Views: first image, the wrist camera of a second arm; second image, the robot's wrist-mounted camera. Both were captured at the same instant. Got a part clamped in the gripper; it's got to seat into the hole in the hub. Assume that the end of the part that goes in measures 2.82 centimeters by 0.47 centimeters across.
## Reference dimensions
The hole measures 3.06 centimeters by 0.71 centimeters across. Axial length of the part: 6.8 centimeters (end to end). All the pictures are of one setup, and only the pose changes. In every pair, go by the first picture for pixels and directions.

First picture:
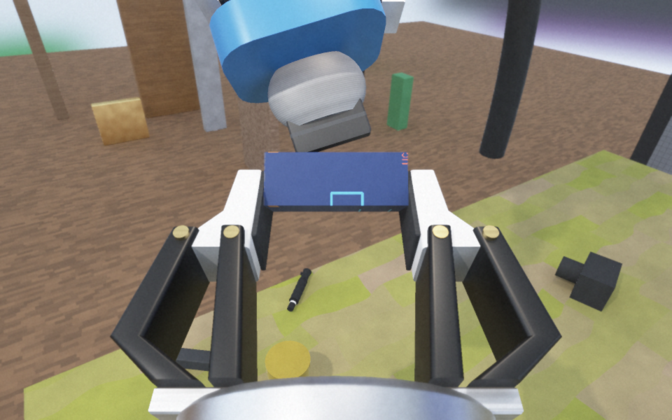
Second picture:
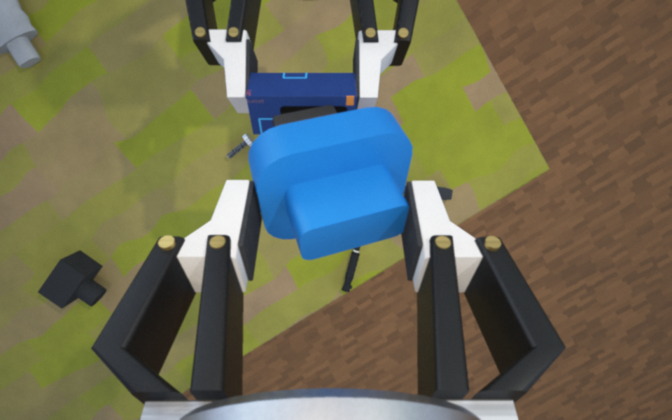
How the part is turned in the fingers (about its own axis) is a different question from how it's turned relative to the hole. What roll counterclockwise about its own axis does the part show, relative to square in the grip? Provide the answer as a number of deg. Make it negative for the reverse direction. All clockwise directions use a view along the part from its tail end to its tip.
-0.1

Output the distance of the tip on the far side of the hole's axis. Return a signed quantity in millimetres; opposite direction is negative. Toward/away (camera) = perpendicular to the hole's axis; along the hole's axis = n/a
-2

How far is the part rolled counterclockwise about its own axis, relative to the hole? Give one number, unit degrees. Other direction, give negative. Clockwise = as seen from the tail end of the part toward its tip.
0.0

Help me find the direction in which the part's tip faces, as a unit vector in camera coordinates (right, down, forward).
[0.31, 0.95, -0.11]

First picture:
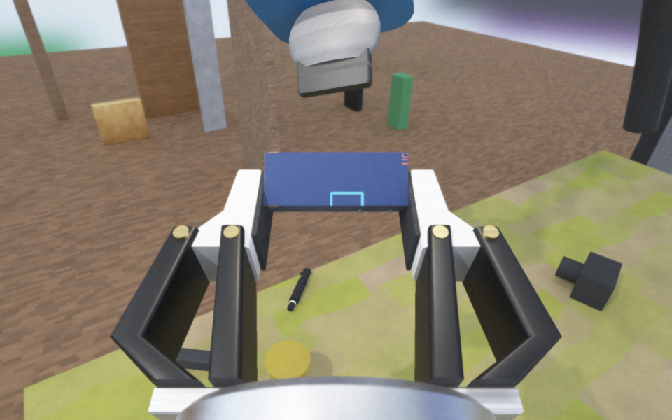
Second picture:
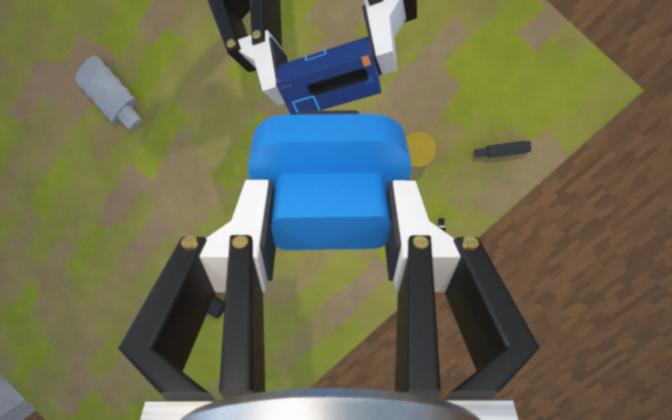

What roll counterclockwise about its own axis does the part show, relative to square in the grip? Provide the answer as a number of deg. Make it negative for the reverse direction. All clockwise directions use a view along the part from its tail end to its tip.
0.0

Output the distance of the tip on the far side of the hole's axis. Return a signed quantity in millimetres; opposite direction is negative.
-1

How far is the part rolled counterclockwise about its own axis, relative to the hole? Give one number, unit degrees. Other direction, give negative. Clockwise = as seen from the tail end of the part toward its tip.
-18.9

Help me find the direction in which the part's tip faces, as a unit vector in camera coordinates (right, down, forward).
[0.02, 0.99, -0.11]

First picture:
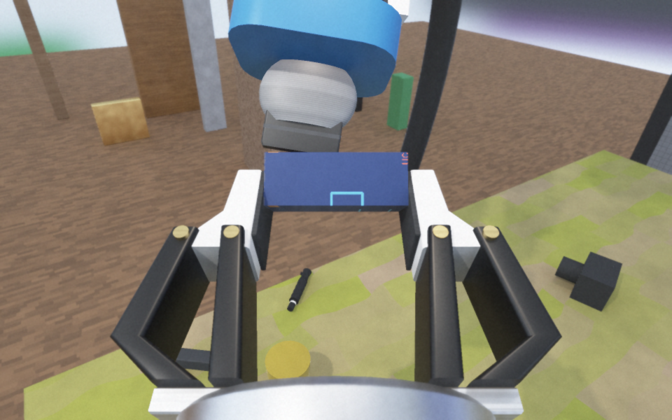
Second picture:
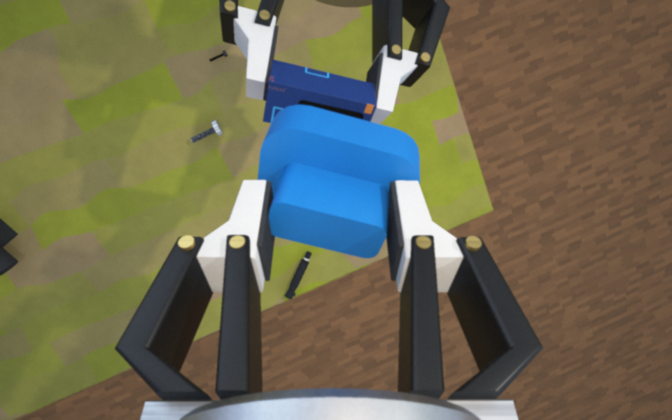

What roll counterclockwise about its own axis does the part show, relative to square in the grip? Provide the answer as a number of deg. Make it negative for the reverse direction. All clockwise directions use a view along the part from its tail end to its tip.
-11.8

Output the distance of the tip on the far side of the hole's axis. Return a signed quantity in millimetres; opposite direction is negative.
1

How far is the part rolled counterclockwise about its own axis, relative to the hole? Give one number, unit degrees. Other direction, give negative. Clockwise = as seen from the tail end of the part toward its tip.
2.8

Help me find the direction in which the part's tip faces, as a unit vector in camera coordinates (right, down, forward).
[-0.15, 0.99, -0.08]
